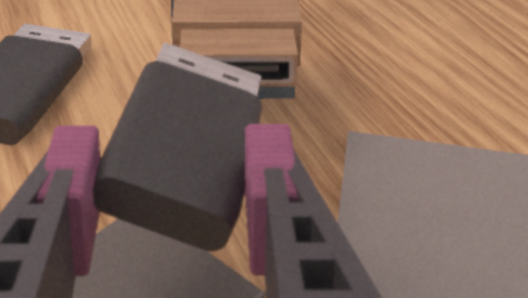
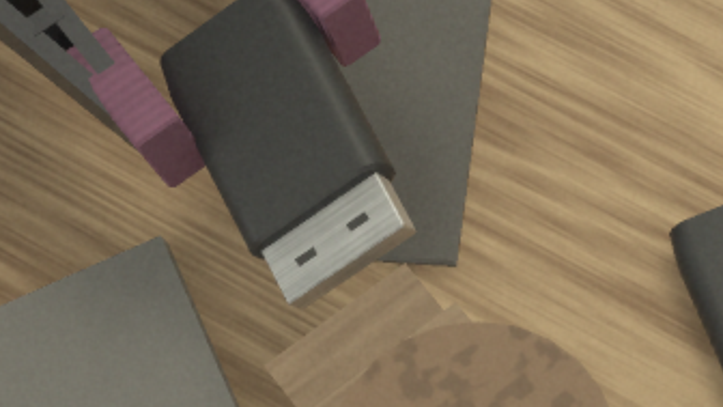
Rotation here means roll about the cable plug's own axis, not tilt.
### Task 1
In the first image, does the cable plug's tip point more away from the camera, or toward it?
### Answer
away
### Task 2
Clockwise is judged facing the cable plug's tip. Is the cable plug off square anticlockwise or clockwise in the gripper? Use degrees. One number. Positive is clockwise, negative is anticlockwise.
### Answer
-16
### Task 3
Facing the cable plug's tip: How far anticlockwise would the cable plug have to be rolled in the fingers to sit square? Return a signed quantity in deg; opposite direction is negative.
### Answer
-16
